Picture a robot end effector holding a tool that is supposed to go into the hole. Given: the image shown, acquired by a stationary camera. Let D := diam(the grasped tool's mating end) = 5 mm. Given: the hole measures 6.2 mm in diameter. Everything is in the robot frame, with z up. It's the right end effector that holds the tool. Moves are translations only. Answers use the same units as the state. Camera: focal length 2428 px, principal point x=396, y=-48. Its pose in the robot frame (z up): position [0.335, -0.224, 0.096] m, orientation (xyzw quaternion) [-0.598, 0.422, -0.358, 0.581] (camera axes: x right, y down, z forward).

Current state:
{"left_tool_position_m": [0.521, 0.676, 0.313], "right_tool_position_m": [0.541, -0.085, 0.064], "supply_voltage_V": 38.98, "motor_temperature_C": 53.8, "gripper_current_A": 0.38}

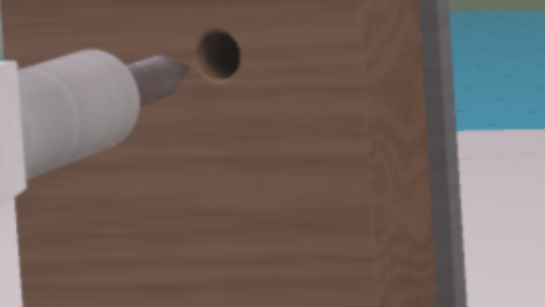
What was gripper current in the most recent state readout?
0.38 A
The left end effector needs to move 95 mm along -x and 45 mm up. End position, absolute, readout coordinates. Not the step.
[0.426, 0.676, 0.358]
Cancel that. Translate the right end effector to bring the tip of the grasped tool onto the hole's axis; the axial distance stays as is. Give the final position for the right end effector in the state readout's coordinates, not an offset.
[0.541, -0.085, 0.064]
